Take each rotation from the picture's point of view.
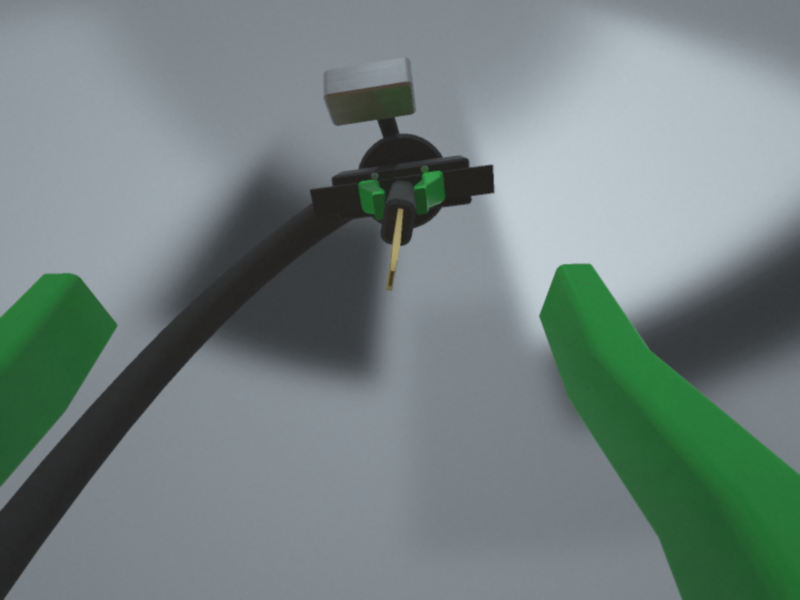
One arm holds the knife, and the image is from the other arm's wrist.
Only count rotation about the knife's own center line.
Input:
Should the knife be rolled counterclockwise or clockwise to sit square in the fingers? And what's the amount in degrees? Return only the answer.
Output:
Counterclockwise, 18°

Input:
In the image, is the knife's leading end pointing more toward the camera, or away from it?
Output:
Toward

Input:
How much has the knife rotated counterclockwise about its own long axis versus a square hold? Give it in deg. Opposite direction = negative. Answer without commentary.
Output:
-18
